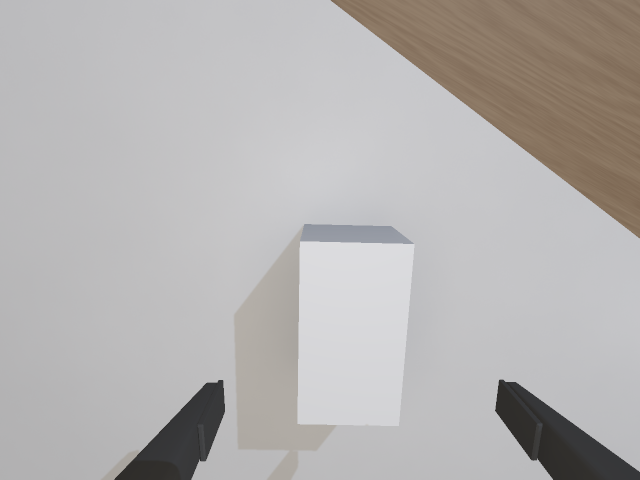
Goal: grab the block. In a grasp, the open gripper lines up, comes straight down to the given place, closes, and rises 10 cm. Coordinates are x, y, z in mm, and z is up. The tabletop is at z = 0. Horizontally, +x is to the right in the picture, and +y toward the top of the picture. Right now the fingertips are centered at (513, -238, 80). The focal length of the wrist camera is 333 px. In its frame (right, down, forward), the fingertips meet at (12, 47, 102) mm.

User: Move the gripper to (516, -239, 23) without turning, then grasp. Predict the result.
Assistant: It's held firmly, and lifts cleanly.

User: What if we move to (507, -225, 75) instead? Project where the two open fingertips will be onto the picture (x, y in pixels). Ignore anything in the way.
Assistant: (208, 347) and (474, 347)

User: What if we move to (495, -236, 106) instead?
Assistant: (113, 463) and (479, 462)

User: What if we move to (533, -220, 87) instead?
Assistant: (289, 355) and (591, 354)

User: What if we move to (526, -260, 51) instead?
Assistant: (279, 395) and (485, 395)

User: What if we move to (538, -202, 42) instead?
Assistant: (308, 251) and (519, 252)

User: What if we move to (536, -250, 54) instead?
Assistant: (304, 378) and (517, 378)

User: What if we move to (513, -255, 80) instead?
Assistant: (227, 441) and (490, 440)
